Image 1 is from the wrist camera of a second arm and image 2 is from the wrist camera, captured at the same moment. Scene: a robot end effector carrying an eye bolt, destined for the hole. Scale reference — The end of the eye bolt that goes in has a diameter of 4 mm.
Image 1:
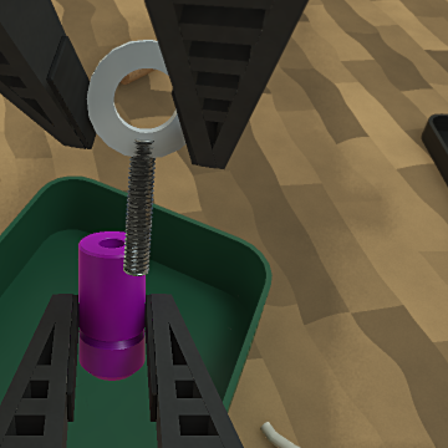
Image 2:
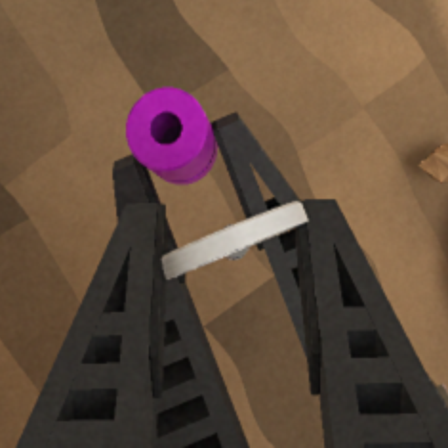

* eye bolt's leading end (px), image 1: [135, 270]
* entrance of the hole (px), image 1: [112, 242]
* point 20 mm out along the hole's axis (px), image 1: [112, 135]
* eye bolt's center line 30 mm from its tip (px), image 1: [147, 76]
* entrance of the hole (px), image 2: [165, 128]
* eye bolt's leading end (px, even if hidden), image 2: [233, 245]
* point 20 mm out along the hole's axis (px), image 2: [146, 105]
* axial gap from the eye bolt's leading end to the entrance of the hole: 3.0 mm
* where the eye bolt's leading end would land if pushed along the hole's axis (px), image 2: [235, 245]
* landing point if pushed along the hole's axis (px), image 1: [135, 289]
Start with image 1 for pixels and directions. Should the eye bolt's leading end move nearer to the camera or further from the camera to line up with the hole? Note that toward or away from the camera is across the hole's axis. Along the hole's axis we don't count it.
further
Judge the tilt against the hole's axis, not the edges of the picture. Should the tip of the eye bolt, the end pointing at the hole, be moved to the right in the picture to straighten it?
Yes
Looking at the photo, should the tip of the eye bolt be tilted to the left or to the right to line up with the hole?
To the right.
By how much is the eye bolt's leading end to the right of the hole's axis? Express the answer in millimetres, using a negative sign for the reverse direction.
+4.0
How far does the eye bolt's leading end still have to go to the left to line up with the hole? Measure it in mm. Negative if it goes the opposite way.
+4.0
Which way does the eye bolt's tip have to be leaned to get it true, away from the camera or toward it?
Toward
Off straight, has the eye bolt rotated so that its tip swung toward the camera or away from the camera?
Away from the camera
